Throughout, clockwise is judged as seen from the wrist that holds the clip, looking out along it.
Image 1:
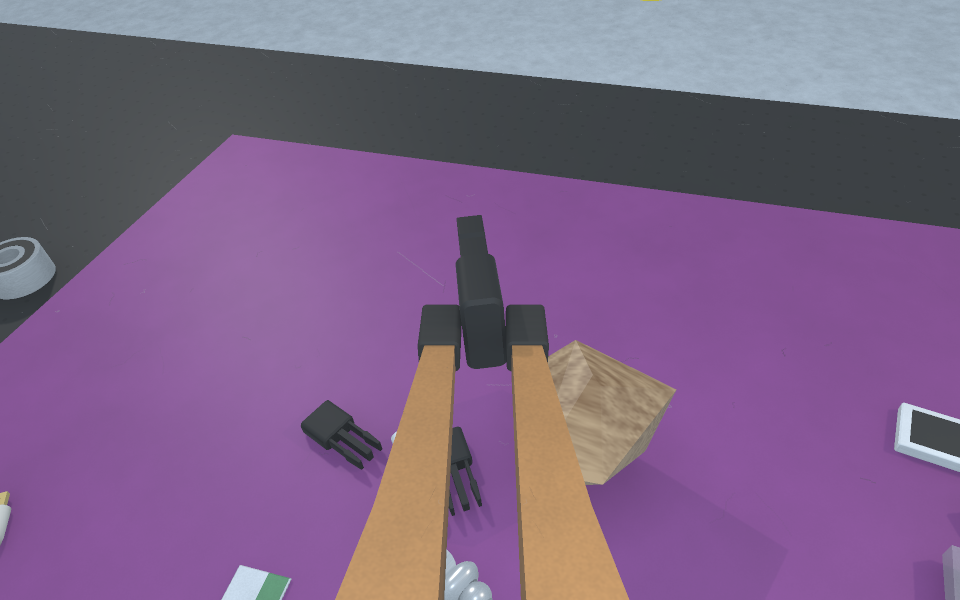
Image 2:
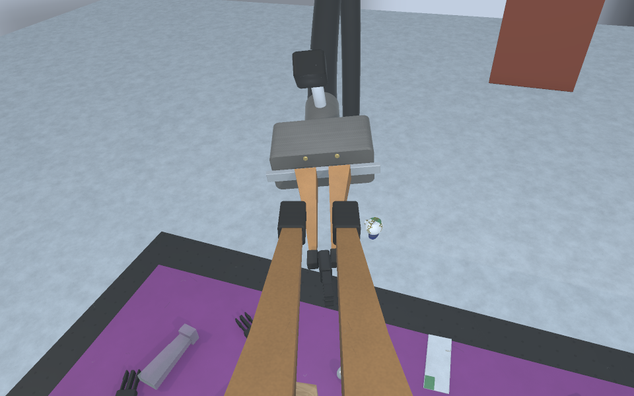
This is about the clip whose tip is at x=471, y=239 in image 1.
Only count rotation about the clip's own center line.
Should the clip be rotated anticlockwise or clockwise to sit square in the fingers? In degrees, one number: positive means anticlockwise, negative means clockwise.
-5

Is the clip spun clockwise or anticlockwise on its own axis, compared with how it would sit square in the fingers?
Anticlockwise
